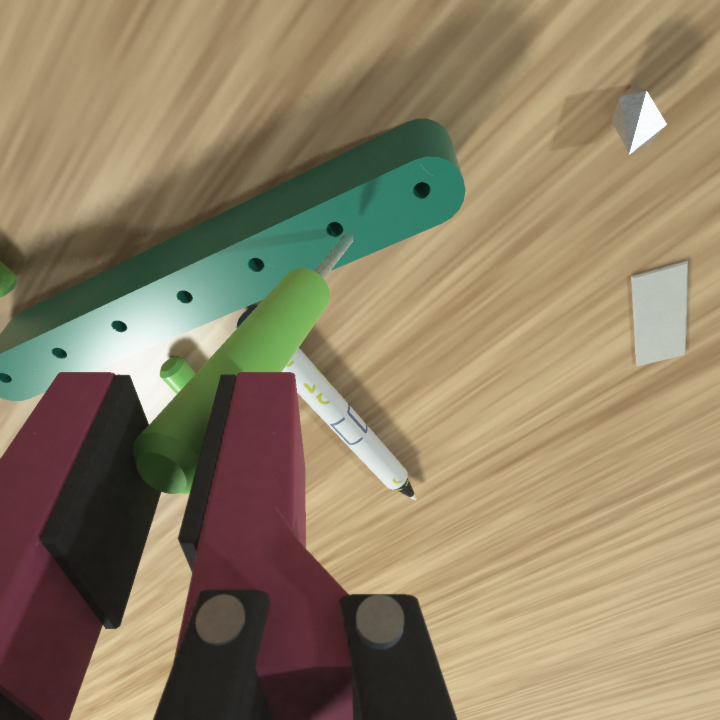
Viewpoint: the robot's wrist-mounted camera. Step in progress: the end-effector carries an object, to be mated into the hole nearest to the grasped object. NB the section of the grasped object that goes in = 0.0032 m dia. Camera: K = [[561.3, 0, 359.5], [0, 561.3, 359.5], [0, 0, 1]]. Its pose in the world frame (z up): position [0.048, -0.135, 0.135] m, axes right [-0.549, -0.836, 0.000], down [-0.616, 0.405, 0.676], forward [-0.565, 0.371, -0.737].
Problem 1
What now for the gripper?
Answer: Swing the object's tail end 15.6 degrees right and 8.7 degrees to the far side, pivoting on its tip. Shift the object 5 mm left and 1 mm to the far side. Then slide it straight in.
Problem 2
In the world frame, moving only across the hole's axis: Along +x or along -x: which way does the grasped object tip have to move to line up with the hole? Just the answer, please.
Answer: +x
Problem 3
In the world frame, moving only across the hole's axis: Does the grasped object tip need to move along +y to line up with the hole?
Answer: Yes
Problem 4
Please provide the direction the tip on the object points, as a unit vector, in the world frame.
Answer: [-0.28, -0.13, -0.95]
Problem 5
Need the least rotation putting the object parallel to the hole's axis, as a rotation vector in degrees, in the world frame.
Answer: [8, -16, 0]
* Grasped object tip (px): [352, 232]
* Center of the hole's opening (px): [334, 229]
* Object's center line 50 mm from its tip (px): [291, 309]
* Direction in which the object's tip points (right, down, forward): [0.26, -0.52, 0.81]
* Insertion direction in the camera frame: [0.00, -0.68, 0.74]
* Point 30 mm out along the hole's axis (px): [331, 287]
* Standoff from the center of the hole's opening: 3 mm
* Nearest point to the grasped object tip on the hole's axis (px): [334, 235]
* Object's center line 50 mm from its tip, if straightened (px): [350, 343]
